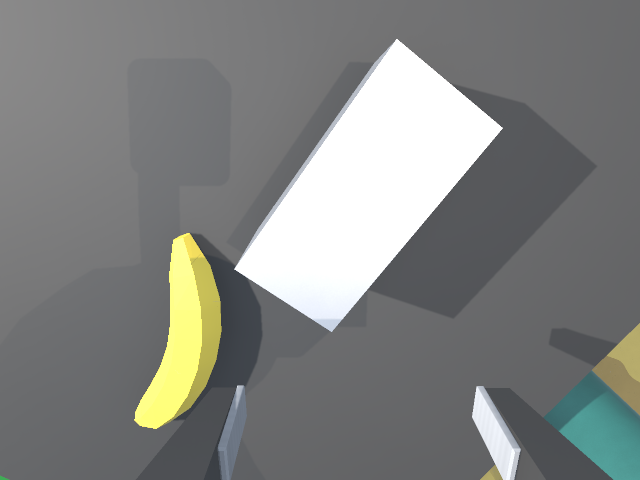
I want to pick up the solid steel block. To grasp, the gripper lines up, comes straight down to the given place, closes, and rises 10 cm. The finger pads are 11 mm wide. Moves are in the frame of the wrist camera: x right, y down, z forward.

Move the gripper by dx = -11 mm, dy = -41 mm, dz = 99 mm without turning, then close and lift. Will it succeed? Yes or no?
No

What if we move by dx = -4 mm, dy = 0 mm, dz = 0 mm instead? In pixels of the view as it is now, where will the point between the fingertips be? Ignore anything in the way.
(345, 400)

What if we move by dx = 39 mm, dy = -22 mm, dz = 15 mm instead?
(476, 311)

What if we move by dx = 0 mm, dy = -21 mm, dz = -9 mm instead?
(363, 331)

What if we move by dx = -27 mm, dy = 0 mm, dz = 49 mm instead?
(279, 349)

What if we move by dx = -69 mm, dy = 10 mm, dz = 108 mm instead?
(215, 337)

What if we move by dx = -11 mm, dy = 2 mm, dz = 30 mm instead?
(321, 370)

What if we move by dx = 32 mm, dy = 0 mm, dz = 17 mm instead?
(455, 378)
